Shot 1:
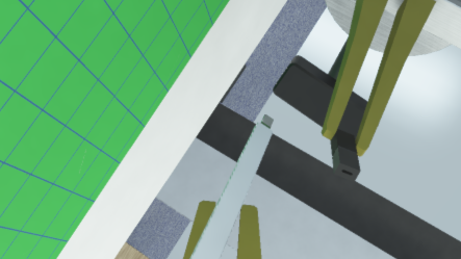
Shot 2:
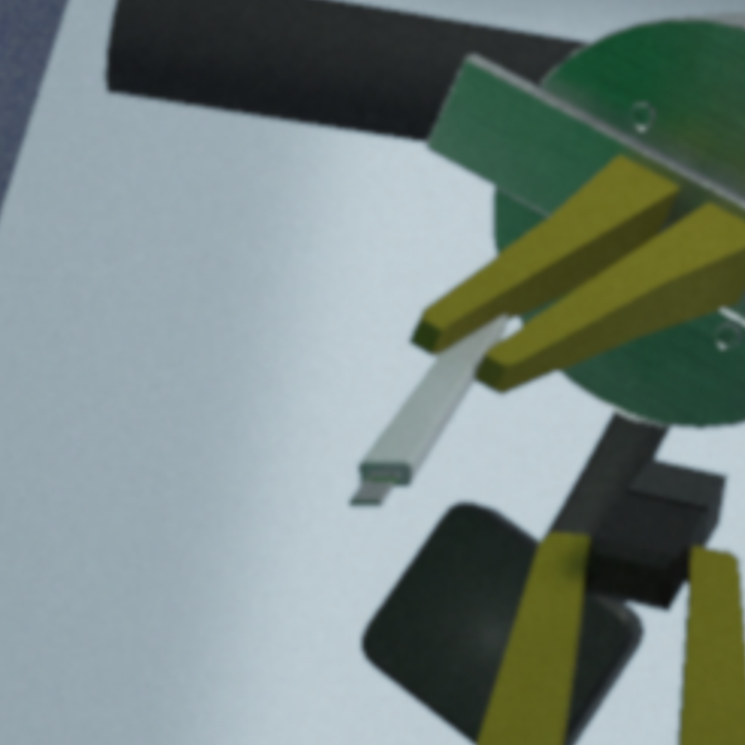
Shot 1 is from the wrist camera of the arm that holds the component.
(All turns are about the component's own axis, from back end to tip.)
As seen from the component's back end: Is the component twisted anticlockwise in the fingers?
No
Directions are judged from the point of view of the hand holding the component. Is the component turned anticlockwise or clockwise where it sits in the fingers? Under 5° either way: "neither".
Clockwise
